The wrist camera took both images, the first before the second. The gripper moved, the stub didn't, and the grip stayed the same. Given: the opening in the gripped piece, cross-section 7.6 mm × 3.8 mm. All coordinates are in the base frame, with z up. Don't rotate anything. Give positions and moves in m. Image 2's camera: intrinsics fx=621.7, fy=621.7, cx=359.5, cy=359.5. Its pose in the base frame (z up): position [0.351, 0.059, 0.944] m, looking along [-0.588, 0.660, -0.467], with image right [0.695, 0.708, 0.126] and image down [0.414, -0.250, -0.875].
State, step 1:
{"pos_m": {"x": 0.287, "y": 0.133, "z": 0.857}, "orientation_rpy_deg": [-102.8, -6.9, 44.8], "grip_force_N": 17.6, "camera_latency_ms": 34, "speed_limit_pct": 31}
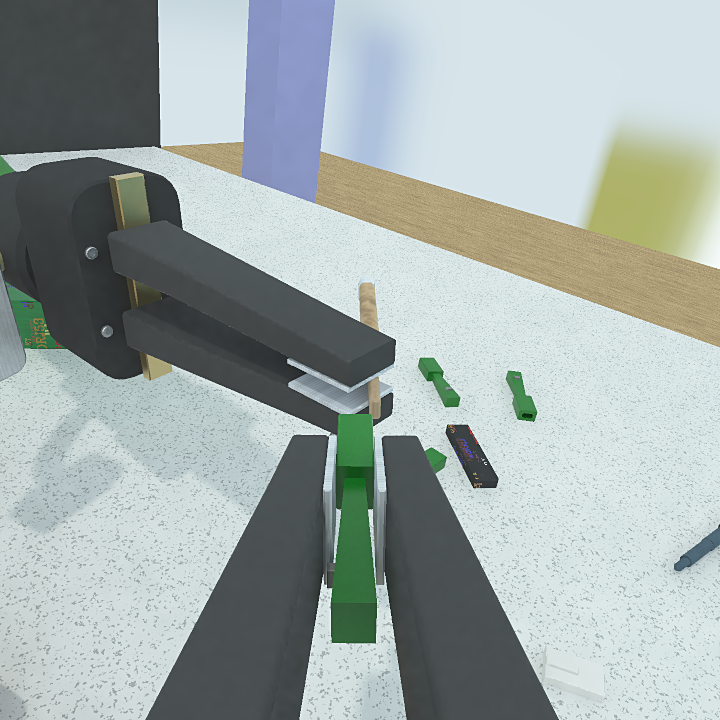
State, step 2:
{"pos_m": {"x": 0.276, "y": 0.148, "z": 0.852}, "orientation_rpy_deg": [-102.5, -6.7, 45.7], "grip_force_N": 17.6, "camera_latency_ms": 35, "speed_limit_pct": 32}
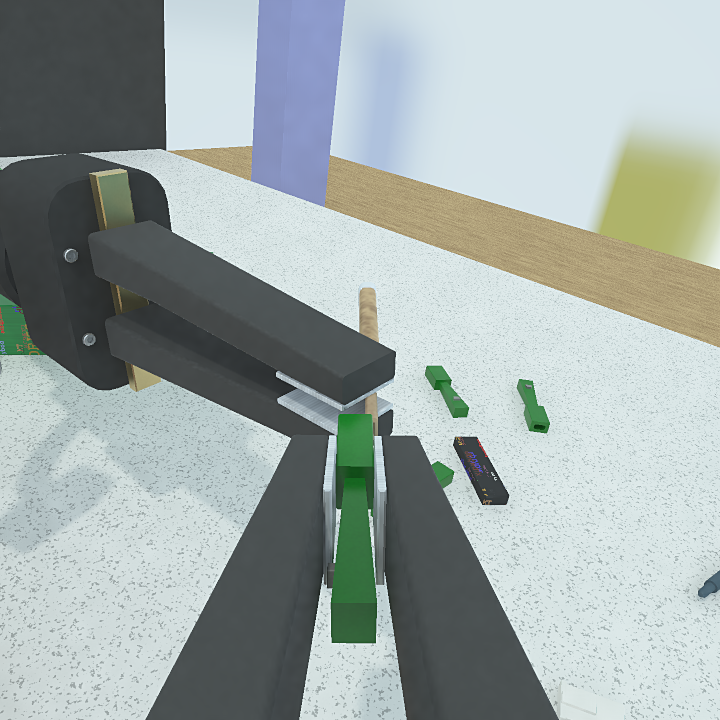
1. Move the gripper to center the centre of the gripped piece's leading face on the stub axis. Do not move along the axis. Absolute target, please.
{"x": 0.279, "y": 0.151, "z": 0.853}

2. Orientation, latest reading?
[-102.5, -6.7, 45.7]

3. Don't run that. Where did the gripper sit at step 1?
{"x": 0.287, "y": 0.133, "z": 0.857}
